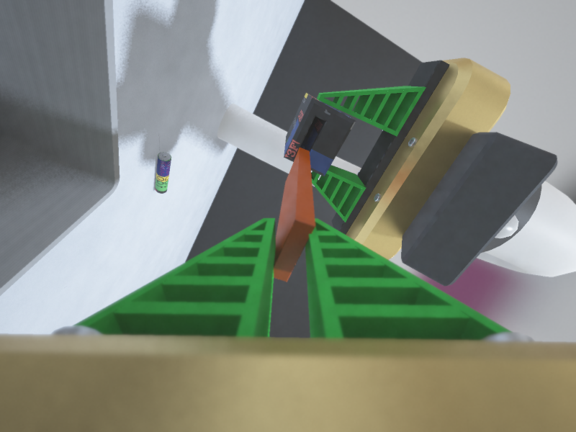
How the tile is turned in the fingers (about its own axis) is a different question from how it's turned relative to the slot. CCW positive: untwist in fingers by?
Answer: +21°

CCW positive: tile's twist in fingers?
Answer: -21°

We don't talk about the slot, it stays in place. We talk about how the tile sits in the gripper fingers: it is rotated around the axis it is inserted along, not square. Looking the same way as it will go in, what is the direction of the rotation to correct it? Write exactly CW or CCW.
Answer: CCW

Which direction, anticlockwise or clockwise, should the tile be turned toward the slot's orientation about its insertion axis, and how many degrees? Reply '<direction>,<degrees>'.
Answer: clockwise,5

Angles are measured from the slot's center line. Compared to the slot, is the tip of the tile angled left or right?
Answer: Right.

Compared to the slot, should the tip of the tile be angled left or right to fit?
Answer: Left.

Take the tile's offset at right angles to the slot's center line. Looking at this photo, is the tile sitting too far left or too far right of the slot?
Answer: It's sitting too far left.

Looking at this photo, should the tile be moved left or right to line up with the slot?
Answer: It should be moved right.

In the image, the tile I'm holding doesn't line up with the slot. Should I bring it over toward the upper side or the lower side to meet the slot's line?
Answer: upper

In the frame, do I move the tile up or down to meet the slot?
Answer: up

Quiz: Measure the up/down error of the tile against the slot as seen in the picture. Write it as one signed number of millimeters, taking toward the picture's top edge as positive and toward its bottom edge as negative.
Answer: -14 mm
